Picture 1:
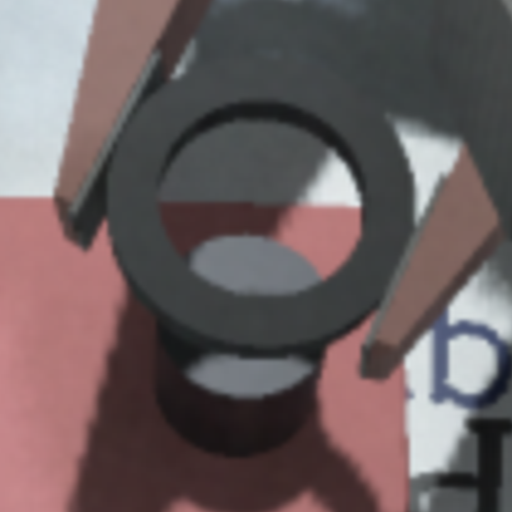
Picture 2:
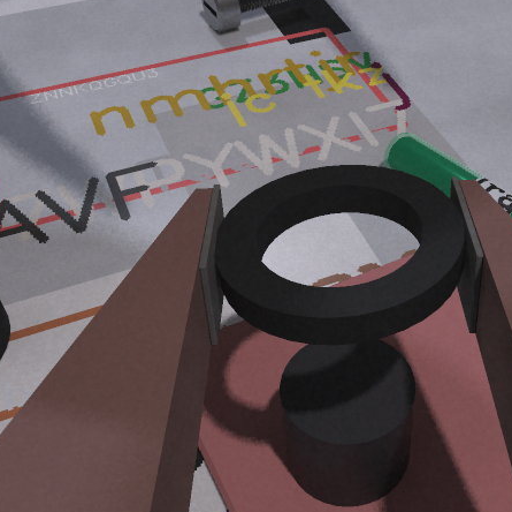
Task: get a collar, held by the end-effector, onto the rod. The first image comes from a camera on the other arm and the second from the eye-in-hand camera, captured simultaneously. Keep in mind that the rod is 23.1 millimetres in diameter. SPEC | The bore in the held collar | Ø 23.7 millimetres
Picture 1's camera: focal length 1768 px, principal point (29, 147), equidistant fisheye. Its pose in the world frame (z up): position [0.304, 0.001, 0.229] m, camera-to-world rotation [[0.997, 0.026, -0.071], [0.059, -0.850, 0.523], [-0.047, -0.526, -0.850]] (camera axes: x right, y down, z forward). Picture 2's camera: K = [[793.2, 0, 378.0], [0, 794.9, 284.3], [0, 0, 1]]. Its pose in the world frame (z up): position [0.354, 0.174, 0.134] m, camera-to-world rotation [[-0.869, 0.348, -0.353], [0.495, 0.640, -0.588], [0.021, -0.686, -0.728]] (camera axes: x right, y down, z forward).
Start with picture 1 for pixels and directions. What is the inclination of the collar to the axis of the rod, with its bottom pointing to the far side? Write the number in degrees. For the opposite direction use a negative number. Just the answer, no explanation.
7
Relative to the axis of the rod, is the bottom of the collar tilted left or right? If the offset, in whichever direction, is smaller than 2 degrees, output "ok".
ok
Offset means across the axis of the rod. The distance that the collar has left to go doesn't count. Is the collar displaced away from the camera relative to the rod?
No
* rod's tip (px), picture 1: (244, 313)
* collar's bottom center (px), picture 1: (259, 213)
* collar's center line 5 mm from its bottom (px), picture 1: (262, 196)
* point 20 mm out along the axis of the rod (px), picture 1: (254, 238)
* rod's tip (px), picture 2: (347, 385)
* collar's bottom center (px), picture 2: (341, 260)
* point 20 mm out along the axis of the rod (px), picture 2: (346, 307)
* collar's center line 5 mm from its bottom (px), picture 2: (339, 232)
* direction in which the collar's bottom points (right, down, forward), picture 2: [0.05, 0.76, 0.65]
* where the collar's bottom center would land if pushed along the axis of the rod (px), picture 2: (344, 379)
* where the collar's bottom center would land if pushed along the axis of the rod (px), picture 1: (244, 324)
